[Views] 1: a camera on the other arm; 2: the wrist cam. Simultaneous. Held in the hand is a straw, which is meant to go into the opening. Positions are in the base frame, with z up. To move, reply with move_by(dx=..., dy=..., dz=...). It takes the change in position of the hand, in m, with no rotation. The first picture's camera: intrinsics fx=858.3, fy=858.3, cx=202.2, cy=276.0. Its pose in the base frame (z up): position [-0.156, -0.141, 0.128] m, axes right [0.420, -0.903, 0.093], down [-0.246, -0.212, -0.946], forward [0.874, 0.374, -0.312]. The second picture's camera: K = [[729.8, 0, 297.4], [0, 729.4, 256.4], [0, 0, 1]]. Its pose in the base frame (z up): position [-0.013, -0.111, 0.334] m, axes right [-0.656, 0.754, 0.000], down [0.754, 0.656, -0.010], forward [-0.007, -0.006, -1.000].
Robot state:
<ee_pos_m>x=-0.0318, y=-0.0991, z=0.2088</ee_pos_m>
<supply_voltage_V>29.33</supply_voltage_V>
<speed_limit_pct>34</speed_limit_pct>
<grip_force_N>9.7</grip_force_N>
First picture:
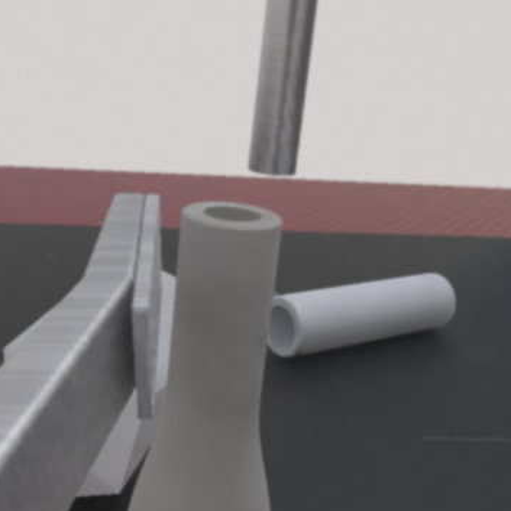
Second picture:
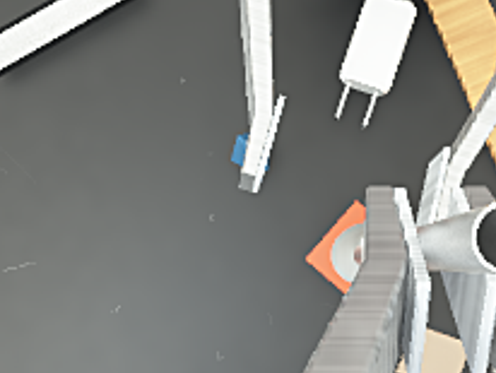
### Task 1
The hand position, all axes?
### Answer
x=-0.0318, y=-0.0991, z=0.2088
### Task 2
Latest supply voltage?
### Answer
29.33 V
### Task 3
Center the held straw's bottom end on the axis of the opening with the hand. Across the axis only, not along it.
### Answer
move_by(dx=-0.0049, dy=0.0039, dz=0.0000)
